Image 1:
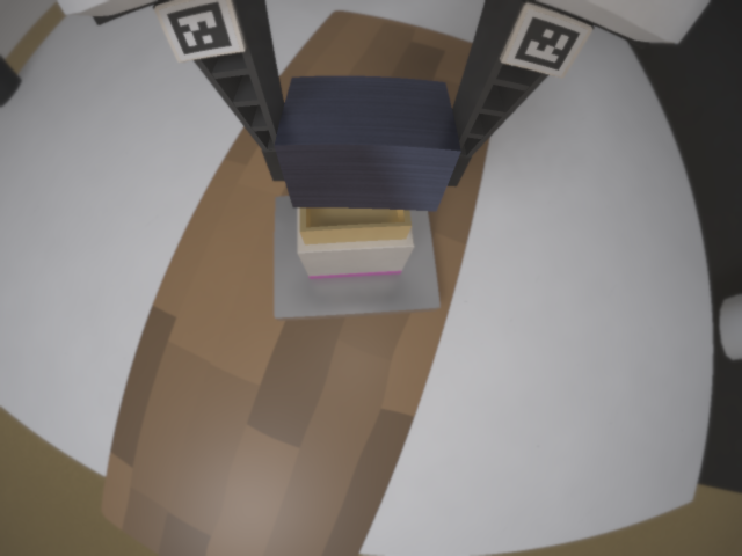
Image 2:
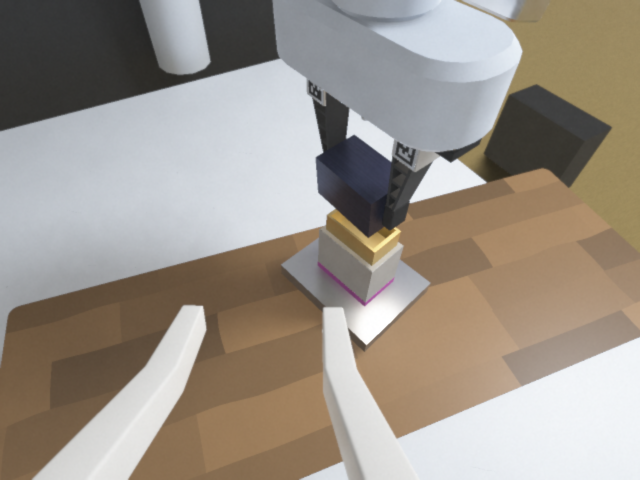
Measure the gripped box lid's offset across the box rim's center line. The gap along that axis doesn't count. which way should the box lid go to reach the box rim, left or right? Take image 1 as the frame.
left

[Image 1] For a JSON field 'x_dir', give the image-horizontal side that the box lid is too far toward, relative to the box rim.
right

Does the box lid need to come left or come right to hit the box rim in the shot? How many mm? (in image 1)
Left, 4.4 mm

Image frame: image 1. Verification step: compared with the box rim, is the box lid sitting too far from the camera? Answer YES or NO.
YES

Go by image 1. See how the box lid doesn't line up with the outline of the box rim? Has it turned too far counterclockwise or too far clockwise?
clockwise

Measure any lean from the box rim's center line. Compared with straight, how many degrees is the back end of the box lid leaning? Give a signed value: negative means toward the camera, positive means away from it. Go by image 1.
+5°

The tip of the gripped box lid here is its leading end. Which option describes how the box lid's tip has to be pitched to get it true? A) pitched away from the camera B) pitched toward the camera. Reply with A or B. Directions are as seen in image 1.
A
